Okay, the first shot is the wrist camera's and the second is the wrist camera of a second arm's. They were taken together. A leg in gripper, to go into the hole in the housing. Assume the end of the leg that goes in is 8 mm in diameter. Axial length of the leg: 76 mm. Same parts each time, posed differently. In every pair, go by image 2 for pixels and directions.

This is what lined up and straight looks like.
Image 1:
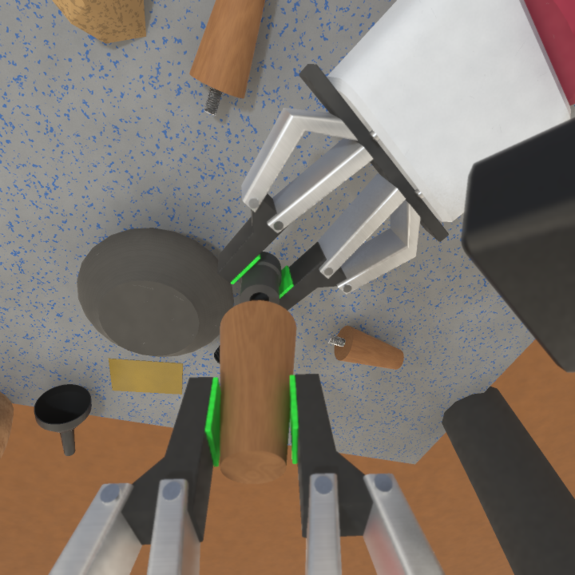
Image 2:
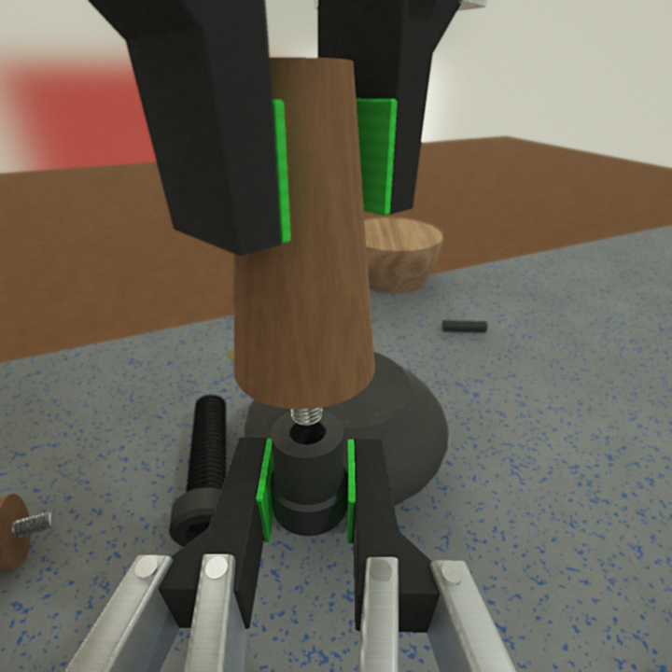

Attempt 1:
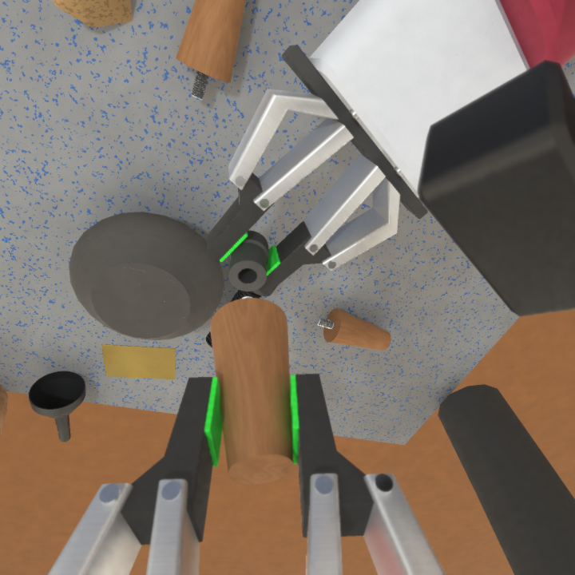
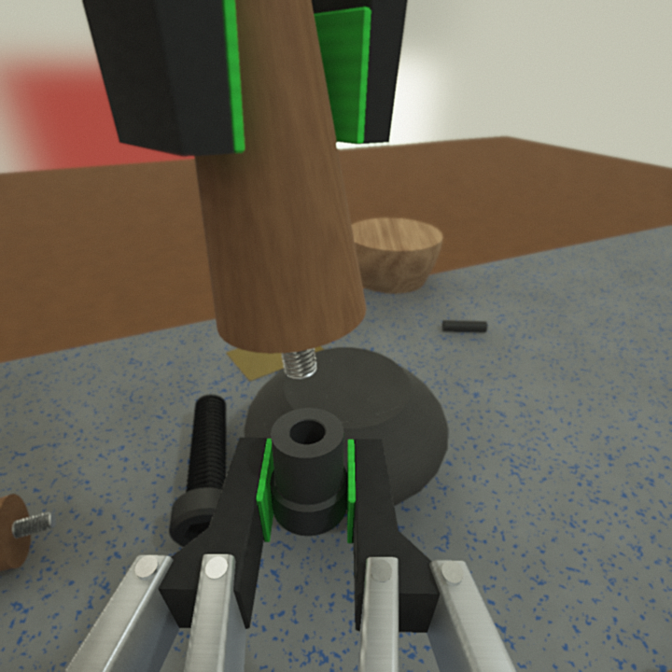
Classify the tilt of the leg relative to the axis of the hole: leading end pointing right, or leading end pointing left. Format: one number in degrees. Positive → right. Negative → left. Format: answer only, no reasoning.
5

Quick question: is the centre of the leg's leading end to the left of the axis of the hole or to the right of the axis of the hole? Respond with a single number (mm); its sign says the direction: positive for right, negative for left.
-1.0

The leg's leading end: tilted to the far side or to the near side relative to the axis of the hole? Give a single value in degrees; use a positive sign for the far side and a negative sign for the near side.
1

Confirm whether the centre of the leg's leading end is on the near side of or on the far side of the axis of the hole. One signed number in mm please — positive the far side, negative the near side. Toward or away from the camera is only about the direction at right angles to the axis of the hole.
0.9

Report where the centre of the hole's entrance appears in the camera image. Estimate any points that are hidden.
[307, 431]

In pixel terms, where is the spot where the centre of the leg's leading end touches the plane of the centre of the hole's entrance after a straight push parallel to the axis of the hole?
[303, 429]

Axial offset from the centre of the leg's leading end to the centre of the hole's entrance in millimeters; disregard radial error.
18.6 mm

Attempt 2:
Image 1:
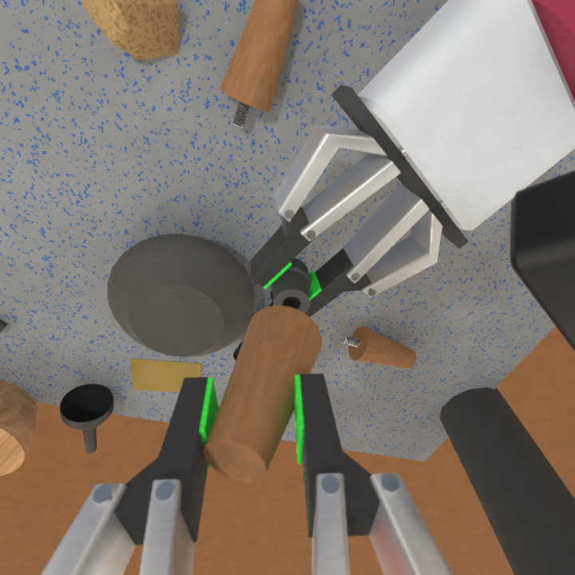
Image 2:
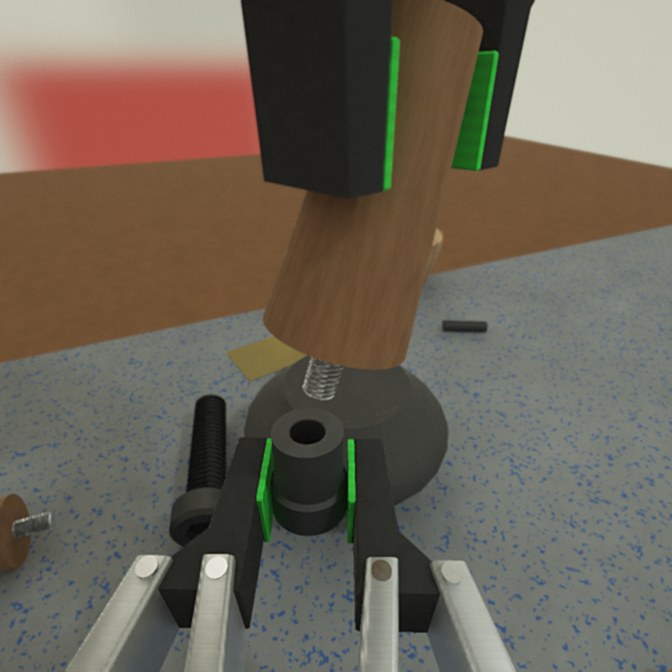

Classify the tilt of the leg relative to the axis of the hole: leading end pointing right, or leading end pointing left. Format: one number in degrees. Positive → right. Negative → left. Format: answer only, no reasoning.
-15

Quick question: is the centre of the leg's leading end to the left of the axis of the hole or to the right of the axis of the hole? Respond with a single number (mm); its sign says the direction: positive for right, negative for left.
3.0

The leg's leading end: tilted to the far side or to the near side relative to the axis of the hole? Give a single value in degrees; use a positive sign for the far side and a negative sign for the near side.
-7

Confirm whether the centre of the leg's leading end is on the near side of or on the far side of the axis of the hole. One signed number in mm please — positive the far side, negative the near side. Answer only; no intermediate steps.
-3.2

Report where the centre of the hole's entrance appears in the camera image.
[307, 431]

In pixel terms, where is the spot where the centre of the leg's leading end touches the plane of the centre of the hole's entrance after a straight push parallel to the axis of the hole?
[319, 439]

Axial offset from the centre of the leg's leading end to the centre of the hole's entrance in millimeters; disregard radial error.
14.9 mm

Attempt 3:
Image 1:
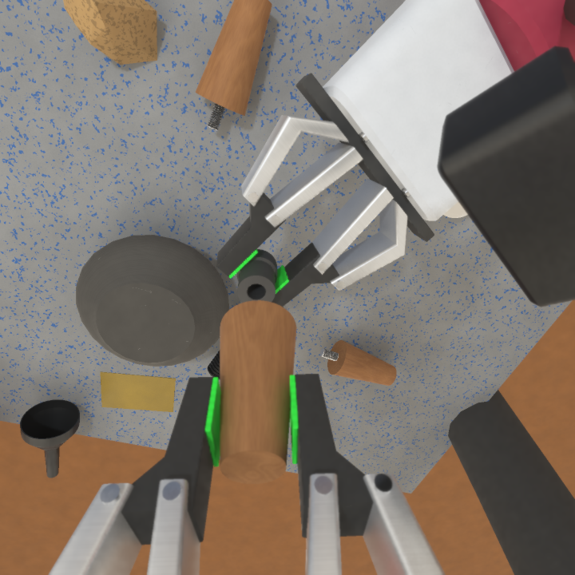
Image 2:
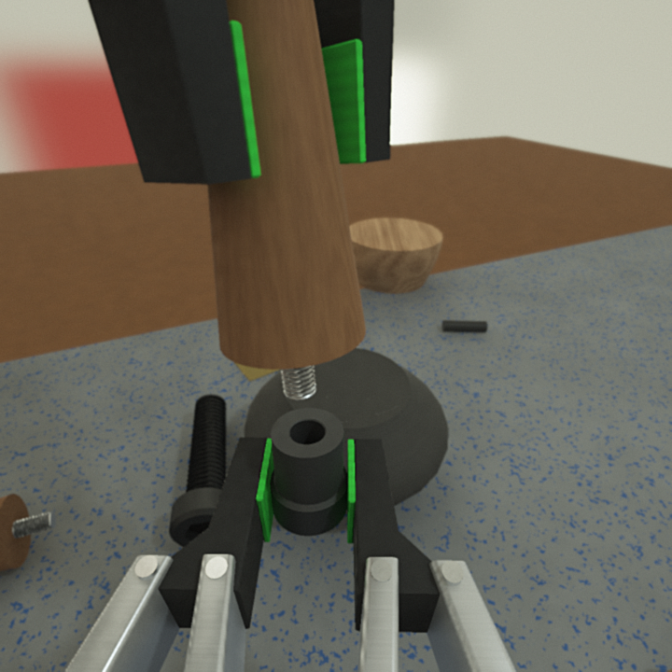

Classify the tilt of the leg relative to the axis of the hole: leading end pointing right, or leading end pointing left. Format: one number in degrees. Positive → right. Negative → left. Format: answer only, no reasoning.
4

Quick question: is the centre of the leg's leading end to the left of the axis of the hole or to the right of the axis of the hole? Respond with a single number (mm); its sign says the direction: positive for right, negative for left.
-1.4

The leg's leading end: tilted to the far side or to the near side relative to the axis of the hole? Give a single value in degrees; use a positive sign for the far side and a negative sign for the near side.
-5

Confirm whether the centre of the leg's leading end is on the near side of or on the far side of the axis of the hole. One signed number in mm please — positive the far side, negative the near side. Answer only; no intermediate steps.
-1.0

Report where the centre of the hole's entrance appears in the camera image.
[307, 431]

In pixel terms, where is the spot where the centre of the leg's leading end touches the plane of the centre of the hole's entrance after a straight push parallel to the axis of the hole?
[302, 433]

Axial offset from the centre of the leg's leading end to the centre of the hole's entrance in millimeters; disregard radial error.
13.6 mm
